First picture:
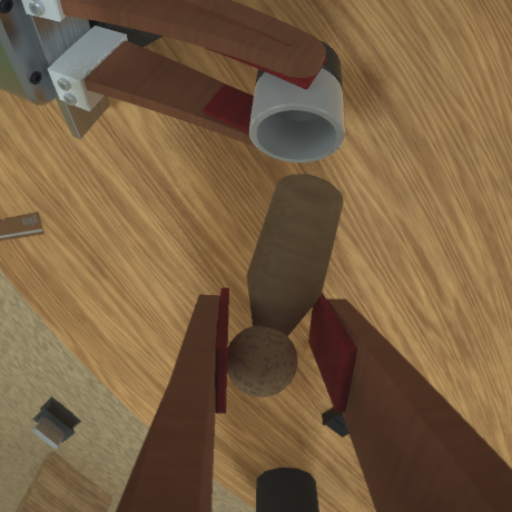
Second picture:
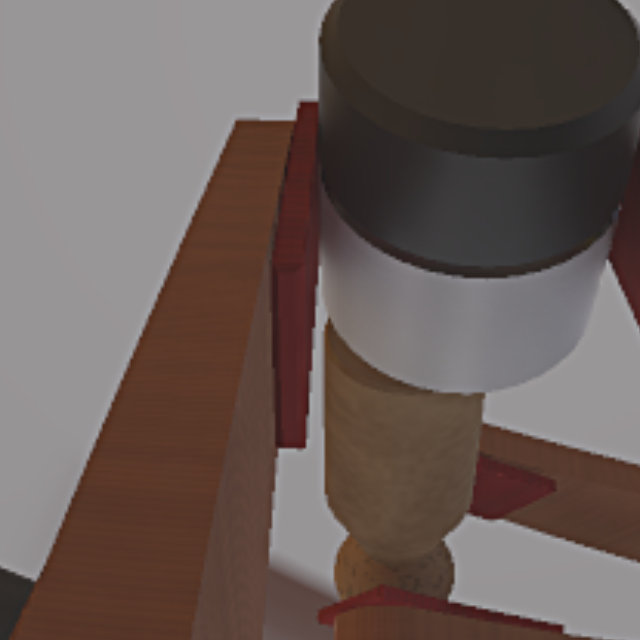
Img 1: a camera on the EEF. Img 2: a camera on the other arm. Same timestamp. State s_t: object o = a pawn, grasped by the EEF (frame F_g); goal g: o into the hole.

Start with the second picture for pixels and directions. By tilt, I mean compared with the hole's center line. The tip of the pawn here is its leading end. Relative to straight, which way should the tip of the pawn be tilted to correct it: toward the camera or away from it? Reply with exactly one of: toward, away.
toward
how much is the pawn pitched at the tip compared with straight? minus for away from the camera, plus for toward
-12°
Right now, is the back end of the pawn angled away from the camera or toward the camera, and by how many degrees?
Toward the camera, 12 degrees
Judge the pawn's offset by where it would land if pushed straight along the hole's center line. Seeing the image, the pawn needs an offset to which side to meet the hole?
The right
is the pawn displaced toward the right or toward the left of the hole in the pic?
toward the left
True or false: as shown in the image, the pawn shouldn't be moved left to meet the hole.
True
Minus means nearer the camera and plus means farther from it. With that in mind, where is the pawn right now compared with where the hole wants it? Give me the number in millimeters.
+4 mm
